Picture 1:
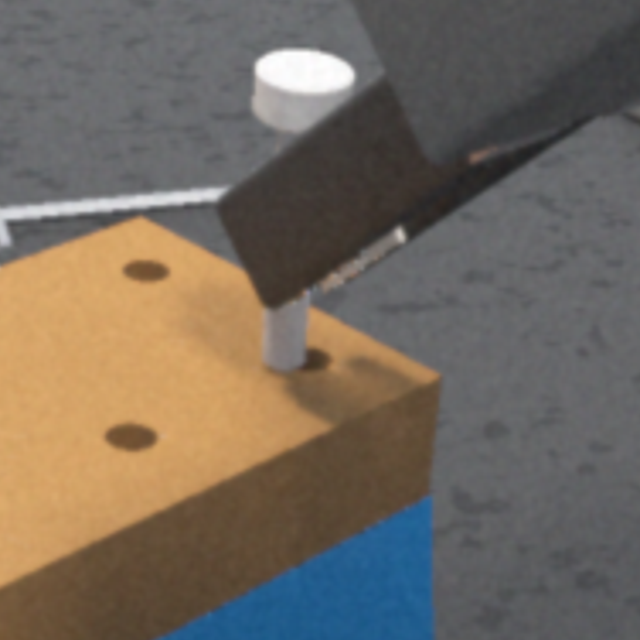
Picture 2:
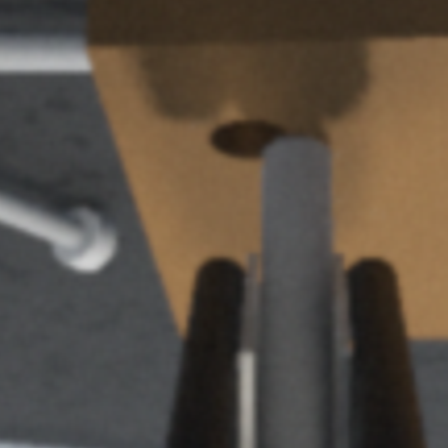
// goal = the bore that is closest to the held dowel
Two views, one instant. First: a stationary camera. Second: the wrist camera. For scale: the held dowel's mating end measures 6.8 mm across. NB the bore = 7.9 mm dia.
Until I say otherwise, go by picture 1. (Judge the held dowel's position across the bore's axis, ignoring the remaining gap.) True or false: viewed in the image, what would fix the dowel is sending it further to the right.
True
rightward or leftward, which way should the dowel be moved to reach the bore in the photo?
rightward
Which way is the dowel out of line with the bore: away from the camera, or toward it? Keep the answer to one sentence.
It is out of line toward the camera.
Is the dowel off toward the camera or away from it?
toward
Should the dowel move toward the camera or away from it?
away
